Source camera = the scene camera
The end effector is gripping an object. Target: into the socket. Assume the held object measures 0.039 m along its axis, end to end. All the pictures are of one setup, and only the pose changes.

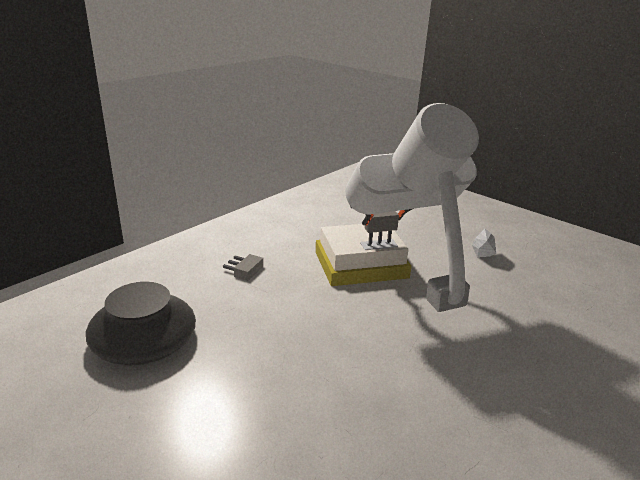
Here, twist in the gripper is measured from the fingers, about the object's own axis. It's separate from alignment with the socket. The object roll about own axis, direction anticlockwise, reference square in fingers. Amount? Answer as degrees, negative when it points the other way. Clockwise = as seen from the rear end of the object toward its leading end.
-5
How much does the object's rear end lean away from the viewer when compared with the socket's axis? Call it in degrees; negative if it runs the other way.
0

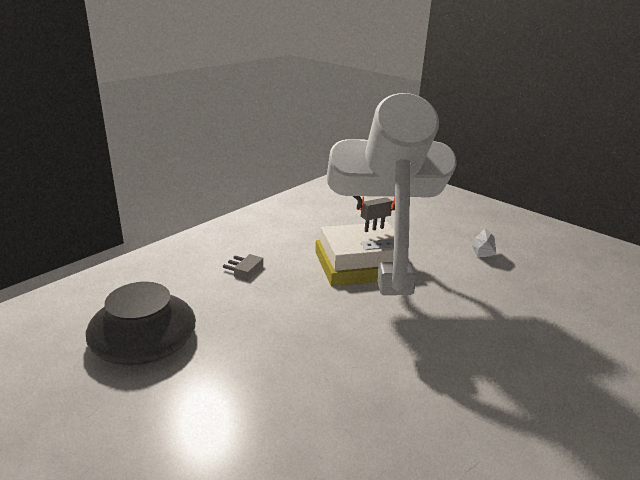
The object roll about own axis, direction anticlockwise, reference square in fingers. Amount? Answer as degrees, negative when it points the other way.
28
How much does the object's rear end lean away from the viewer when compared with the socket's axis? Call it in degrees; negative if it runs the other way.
1

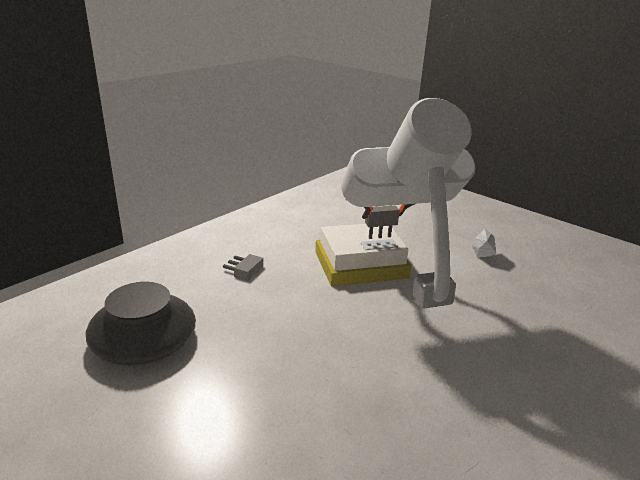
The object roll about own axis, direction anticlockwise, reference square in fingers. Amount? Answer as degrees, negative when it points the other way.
0
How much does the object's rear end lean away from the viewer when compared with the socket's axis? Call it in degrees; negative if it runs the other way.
0
